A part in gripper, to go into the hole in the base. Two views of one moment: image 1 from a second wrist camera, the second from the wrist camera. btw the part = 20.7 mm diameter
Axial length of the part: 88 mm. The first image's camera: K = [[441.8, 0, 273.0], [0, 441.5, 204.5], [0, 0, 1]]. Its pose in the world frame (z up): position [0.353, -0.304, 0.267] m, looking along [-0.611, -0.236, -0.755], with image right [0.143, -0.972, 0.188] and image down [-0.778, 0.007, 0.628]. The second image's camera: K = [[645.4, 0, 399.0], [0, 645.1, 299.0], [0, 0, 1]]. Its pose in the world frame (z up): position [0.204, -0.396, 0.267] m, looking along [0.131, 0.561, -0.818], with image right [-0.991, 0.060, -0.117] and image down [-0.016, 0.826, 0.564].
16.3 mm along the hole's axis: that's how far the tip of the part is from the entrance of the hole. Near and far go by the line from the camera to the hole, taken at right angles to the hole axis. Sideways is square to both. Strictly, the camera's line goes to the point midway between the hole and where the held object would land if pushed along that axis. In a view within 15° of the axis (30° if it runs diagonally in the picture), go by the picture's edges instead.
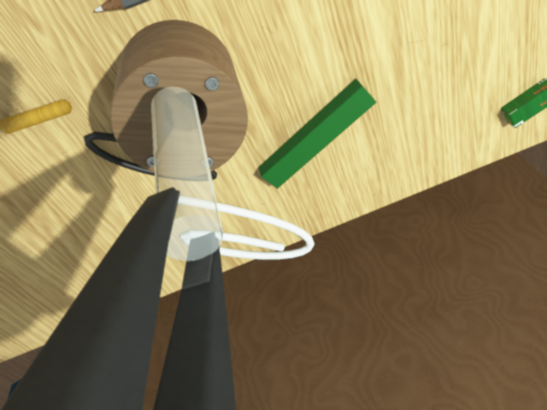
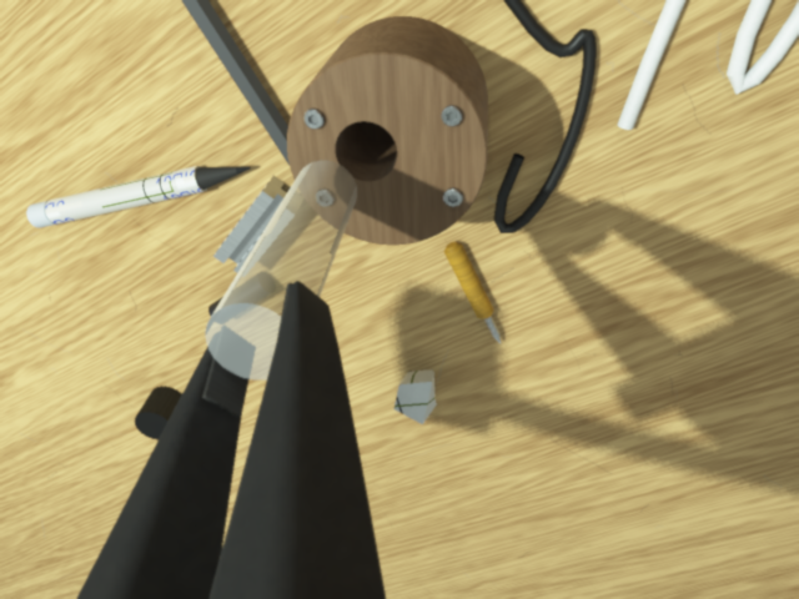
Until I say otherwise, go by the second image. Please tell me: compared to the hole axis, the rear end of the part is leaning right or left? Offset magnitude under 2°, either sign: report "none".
none
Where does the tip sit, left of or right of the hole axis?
left
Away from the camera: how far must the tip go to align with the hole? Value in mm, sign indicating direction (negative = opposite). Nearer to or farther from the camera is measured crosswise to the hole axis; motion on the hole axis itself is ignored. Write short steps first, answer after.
The second image: tip at [327, 189], hole at [366, 152]
The first image: tip at [174, 106], hole at [185, 112]
Let g be the gap along the axis, d the offset away from the second image's camera, and s the offset to the right in the second image
s ≈ -6.7 mm
In the second image it looks 16.3 mm out along the axis: 0.4 g + 0.91 d + 0.03 s = 16.3
In the first image it looks -2.9 mm out along the axis: 0.46 g - 0.5 d + 0.73 s = -2.9
Solving: g = 16.3 mm, d = 11.0 mm
So: -11.0
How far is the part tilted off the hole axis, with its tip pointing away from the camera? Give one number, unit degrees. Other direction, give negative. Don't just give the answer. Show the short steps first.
If it were straight, the part would be seen about 28° from end-on
It's seen about 25° from end-on
Its rear end leans 28 - 25 = 3° towards the camera, so its tip points away from the camera
So: 3
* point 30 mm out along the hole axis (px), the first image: [188, 142]
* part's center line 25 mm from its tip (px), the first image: [177, 134]
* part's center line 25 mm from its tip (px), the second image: [311, 220]
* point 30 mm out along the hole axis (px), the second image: [350, 188]
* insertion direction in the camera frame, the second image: [0.12, -0.56, 0.82]
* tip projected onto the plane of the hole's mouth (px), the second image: [336, 169]
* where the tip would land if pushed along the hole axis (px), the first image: [173, 91]
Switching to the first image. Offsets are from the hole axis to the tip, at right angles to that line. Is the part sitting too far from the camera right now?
No
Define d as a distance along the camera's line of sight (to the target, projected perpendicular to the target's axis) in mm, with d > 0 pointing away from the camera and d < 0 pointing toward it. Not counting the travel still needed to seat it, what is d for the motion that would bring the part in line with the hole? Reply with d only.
11.5
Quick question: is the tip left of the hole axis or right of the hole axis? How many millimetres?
5.5 mm left
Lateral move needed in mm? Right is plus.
5.5 mm
